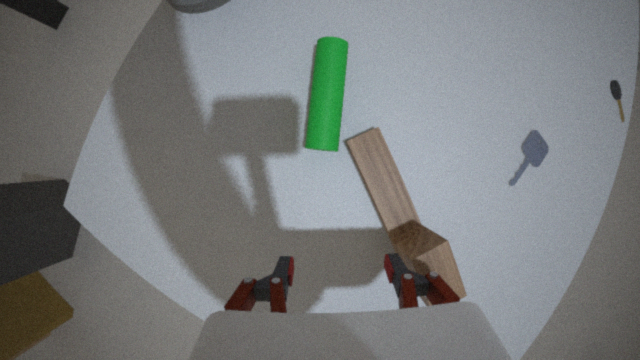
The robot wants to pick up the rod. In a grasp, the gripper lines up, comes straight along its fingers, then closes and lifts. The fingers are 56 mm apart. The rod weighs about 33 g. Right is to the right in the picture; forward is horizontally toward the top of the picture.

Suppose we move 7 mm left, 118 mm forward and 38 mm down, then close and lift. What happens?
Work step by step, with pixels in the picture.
Open fingertips: [288, 86] and [364, 85]
Their height above the table: 11 mm
Way in: clear.
The fingers overlap it by 15 mm from their tips.
Width at the pads: 24 mm
Once gripped, the pads press on it about 5° from head-on.
Weight: about 33 g
Center of mass: [327, 94]
The pads can hold that.
Answer: It's held firmly, and lifts cleanly.
